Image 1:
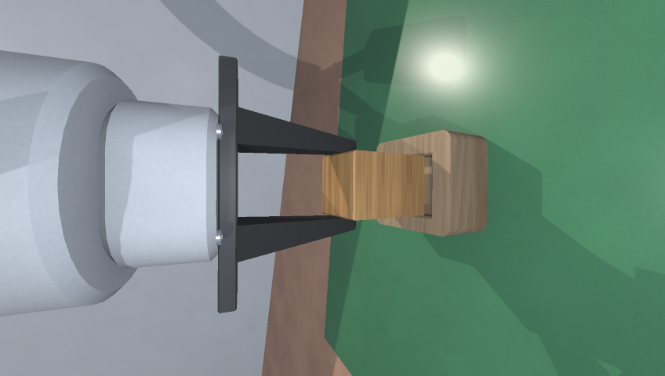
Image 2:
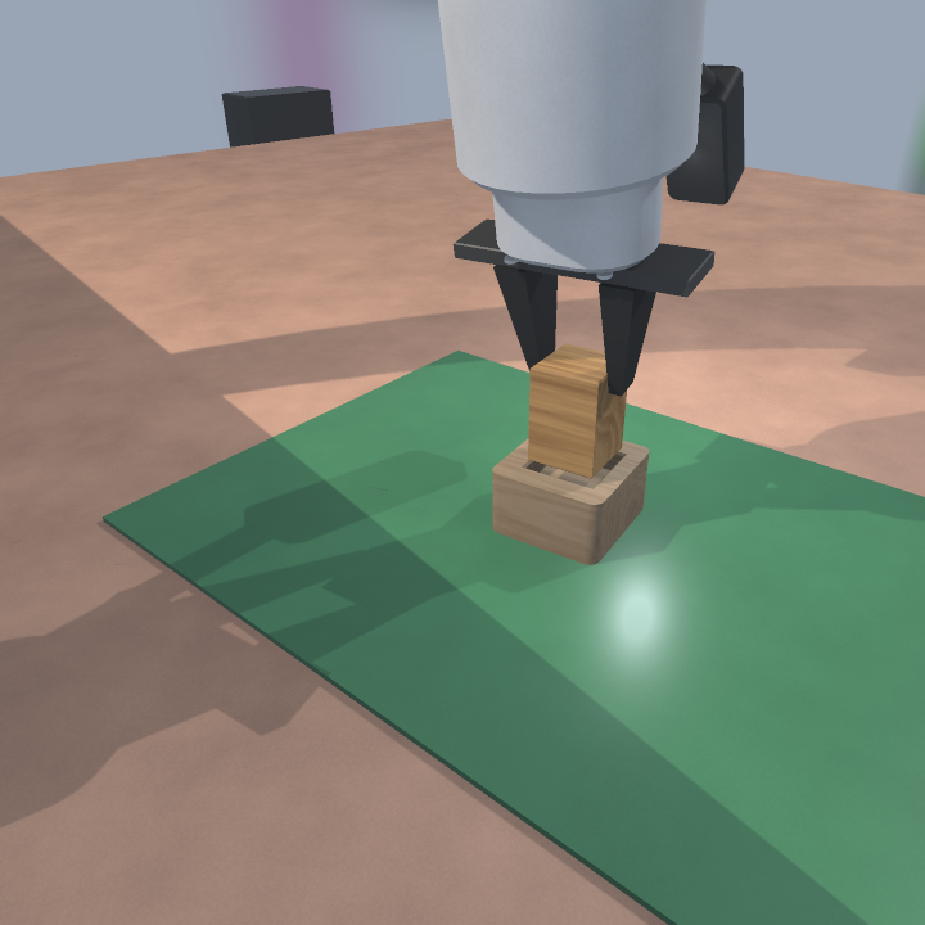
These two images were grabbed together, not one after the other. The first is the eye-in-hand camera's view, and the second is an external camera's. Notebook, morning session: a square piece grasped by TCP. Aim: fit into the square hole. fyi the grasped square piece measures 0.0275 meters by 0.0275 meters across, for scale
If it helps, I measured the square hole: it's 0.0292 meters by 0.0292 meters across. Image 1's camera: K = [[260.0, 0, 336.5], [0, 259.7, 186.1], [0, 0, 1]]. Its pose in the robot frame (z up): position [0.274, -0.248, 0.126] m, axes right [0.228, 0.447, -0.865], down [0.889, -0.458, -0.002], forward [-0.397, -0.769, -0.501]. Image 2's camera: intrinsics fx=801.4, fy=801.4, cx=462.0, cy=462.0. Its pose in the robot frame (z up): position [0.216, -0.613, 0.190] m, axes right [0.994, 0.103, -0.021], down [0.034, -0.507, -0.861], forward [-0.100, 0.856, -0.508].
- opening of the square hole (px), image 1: (407, 185)
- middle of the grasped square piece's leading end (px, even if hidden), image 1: (404, 185)
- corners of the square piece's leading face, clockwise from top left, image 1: (387, 161), (424, 157), (424, 213), (386, 209)
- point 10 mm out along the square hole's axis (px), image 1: (392, 185)
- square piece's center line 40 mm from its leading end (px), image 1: (336, 185)
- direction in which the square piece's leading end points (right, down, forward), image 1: [0.86, 0.00, 0.50]
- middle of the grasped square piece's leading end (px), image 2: (575, 455)
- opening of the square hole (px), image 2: (574, 460)
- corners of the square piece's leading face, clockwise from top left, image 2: (530, 460), (561, 433), (619, 449), (590, 478)
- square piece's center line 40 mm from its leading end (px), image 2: (580, 361)
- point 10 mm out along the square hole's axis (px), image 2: (576, 438)
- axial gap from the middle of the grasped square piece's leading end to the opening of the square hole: 2.5 mm
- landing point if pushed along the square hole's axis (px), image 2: (574, 460)
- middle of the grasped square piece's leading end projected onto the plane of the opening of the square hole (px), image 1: (407, 185)
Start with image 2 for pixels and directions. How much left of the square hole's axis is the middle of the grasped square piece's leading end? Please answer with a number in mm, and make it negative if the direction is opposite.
0.0
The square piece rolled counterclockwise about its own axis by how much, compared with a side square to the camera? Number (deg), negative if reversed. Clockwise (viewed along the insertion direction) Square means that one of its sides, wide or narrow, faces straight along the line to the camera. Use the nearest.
-25.0
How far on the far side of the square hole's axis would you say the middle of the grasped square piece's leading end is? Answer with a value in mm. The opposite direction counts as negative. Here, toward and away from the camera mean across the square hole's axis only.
0.1
